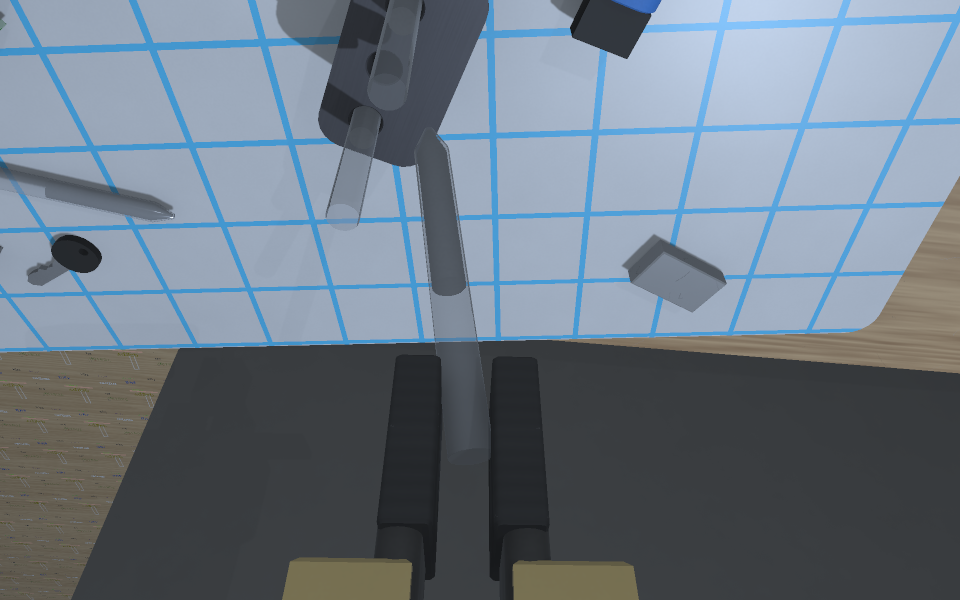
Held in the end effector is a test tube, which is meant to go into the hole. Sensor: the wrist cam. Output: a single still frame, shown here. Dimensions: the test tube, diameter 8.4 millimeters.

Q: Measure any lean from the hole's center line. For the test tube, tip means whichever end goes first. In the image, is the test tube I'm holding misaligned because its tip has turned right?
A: No
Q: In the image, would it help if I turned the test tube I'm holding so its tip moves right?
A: Yes
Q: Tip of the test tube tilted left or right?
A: Left
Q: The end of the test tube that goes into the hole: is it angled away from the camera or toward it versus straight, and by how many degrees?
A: Toward the camera, 10°
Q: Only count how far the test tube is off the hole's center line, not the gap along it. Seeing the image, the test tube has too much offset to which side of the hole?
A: The right
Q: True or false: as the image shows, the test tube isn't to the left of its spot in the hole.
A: True
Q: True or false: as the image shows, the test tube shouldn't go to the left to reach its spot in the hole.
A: False
